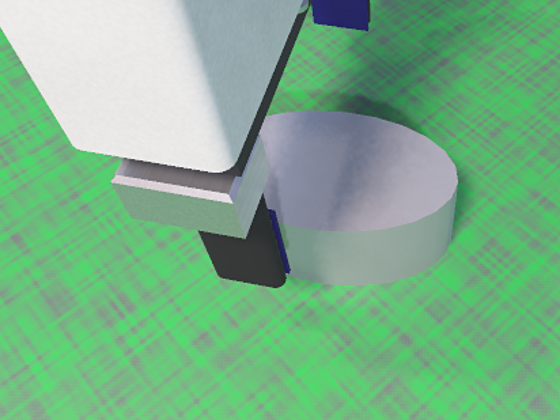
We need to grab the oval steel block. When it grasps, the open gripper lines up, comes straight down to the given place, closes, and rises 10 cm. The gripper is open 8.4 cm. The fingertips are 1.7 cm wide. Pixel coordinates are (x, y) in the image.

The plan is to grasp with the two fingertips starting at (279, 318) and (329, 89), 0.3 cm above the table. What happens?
It's held firmly, and lifts cleanly.
